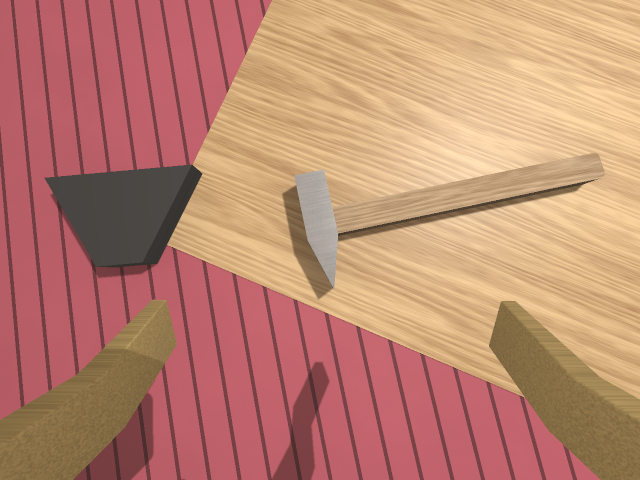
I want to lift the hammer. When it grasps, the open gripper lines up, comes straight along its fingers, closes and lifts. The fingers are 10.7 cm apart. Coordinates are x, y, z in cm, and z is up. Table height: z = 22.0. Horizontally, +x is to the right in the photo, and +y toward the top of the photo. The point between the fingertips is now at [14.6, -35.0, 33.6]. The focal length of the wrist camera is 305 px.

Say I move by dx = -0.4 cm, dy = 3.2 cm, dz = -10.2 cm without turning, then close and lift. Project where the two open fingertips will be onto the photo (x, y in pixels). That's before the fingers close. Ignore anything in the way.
[242, 252] and [400, 253]

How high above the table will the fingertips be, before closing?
1.4 cm

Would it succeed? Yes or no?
Yes

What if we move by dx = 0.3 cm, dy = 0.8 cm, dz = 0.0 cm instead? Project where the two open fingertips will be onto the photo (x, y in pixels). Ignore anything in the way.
[182, 299] and [502, 301]

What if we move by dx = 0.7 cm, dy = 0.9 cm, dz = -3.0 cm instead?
[222, 292] and [469, 293]

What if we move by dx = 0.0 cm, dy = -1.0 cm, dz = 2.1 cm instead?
[129, 376] and [543, 379]

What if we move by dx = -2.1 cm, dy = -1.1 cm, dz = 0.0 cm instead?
[105, 358] and [431, 359]

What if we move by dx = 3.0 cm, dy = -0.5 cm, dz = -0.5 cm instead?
[265, 334] and [575, 336]

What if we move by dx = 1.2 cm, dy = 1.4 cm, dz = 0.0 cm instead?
[210, 281] and [528, 283]

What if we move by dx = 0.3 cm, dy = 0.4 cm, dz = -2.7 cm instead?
[211, 304] and [466, 305]

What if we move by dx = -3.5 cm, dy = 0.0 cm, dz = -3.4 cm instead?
[132, 311] and [372, 312]
